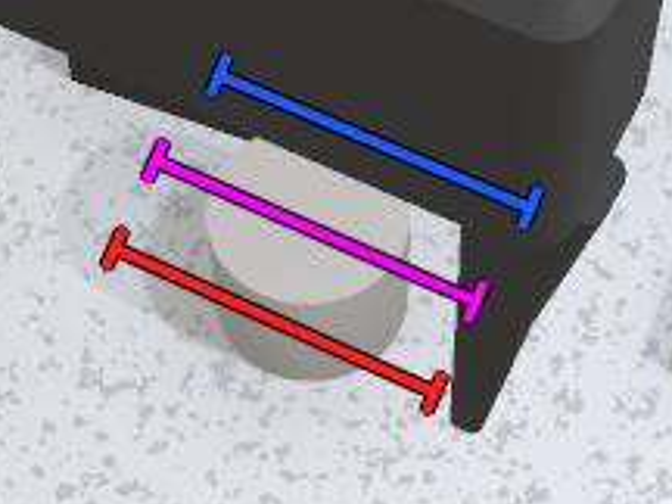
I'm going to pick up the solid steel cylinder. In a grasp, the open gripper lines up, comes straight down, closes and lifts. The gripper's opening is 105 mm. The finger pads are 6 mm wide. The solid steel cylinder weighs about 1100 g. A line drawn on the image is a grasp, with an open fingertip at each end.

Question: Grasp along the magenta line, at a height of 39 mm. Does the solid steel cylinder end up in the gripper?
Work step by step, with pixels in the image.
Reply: Open fingertips: (155, 160) and (475, 301)
Way in: clear.
The fingers overlap it by 12 mm from their tips.
Width at the pads: 58 mm
Once gripped, the pads press on it head-on.
Weight: about 1100 g
Center of mass: (310, 254), 1 mm horizontally from the middle of where it's gripped
The pads can hold that.
Answer: Yes
